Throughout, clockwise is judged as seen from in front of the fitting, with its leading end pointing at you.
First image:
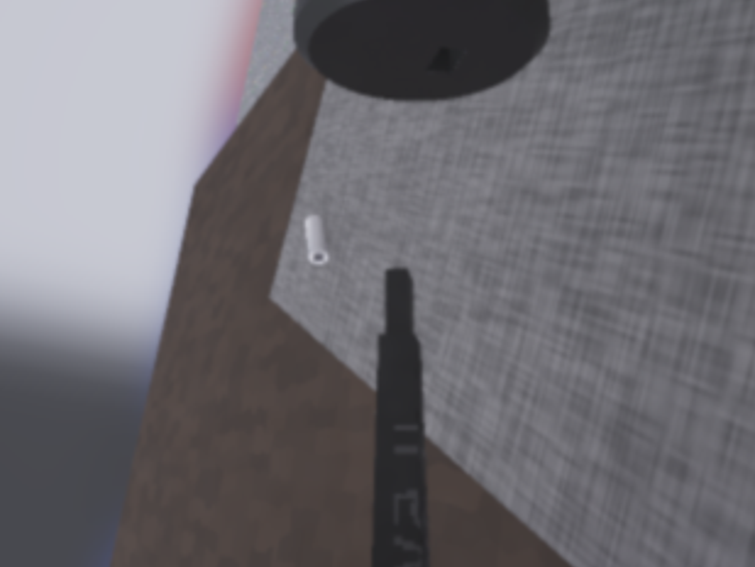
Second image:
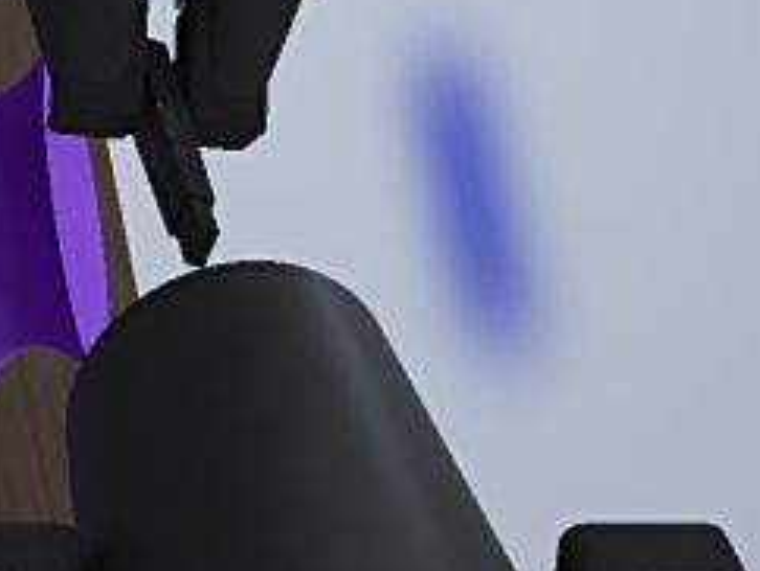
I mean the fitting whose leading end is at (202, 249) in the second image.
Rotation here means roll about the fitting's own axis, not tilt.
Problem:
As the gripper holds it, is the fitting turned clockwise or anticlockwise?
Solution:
Clockwise
